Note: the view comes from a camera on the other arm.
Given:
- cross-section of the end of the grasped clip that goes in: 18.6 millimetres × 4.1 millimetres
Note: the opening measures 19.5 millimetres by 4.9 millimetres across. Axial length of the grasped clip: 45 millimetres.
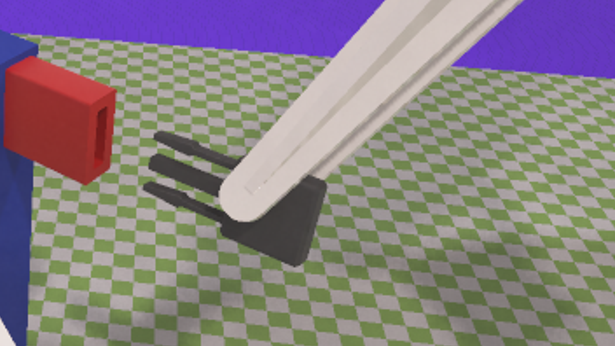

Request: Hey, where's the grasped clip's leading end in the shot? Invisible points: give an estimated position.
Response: [151, 160]

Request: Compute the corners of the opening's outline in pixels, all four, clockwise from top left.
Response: [97, 111], [108, 105], [103, 162], [93, 169]

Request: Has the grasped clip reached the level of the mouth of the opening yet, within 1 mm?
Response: no

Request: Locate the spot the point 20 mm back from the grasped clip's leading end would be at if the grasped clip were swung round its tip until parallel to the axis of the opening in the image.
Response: [217, 189]

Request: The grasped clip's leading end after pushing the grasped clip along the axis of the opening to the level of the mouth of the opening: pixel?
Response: [90, 133]

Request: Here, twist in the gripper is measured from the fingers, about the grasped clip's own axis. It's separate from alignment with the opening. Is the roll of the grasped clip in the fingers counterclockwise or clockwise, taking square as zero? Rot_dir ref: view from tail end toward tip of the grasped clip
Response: counterclockwise

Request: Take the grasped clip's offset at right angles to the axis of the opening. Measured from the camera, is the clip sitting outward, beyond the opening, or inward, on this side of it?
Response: Inward

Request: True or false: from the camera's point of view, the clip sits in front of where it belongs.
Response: True

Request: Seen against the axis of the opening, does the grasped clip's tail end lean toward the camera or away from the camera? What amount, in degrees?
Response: 2 degrees away

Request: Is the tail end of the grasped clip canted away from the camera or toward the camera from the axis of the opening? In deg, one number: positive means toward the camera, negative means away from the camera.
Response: -2

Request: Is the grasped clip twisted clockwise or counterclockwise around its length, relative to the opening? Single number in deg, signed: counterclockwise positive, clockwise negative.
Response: -12

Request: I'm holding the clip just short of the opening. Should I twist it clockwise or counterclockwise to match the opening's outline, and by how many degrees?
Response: Counterclockwise, 12 degrees.
